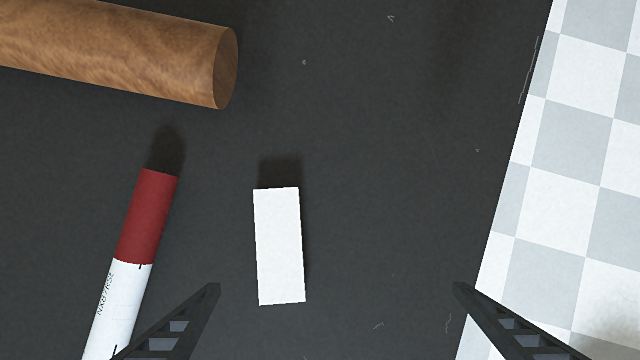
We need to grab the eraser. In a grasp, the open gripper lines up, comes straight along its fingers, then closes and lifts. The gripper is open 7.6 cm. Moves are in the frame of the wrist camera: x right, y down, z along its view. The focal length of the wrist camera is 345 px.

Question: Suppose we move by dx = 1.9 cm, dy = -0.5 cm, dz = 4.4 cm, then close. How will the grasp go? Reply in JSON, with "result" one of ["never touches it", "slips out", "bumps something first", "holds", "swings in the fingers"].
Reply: {"result": "bumps something first"}

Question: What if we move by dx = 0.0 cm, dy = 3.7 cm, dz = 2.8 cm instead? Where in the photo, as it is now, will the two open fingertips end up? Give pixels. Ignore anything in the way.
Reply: (240, 359) and (426, 357)

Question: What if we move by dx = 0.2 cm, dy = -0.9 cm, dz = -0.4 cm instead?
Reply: (222, 263) and (463, 263)
